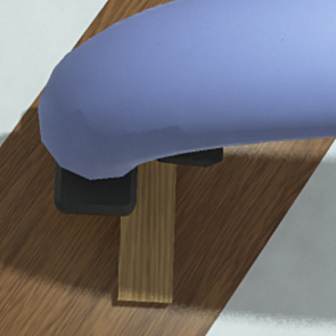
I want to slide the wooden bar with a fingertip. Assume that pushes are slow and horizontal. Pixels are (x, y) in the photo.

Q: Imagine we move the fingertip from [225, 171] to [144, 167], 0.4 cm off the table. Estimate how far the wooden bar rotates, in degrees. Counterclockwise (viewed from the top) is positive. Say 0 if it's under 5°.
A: 21
